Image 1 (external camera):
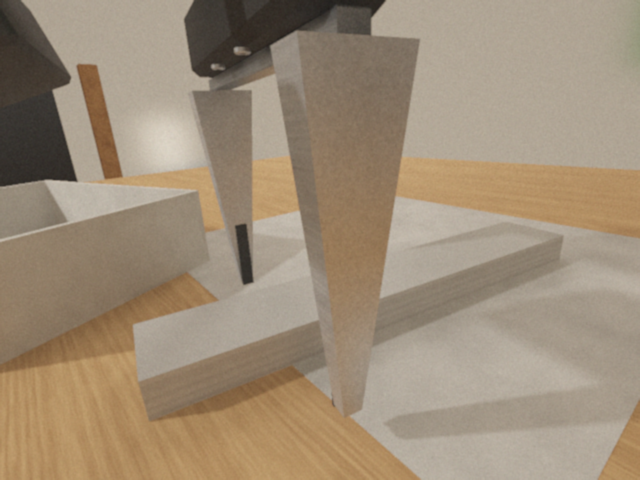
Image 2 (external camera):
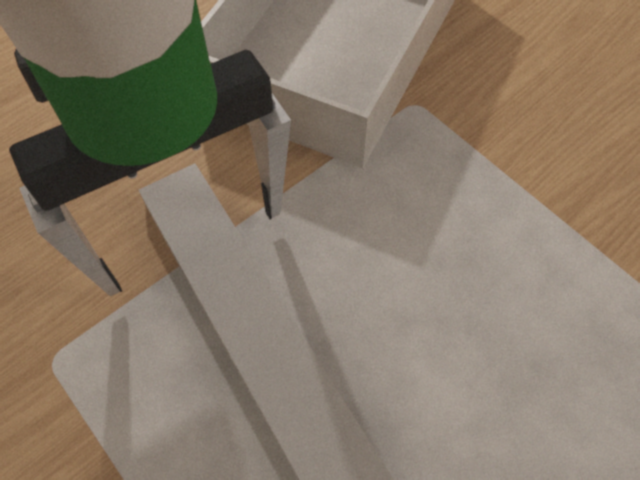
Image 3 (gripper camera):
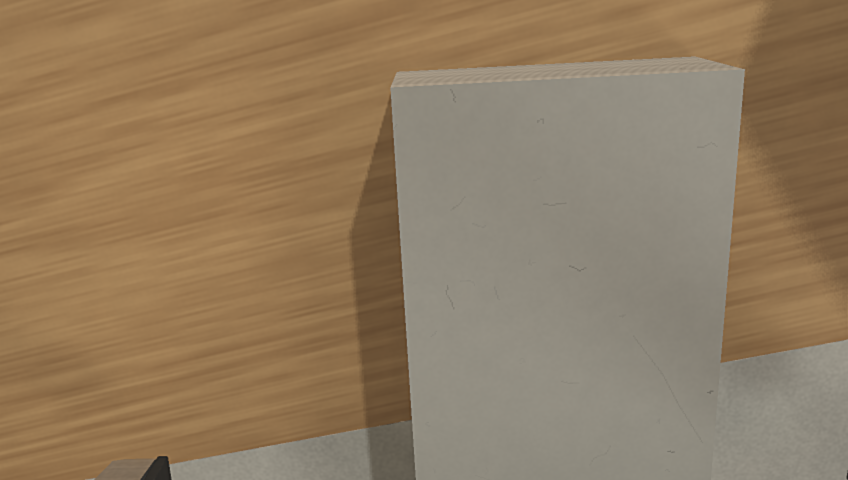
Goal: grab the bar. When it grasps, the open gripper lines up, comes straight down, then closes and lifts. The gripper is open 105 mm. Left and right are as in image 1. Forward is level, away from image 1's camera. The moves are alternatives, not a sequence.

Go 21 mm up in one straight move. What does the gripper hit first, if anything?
Nothing

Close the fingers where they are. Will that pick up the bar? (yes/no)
yes

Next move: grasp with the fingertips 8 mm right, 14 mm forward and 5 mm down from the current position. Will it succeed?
Yes

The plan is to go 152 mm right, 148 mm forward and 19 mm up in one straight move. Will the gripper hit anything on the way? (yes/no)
no

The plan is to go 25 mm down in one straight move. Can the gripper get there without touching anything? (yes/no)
no

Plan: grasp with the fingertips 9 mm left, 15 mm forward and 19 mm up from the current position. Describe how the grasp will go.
The fingers miss it, and close on air.
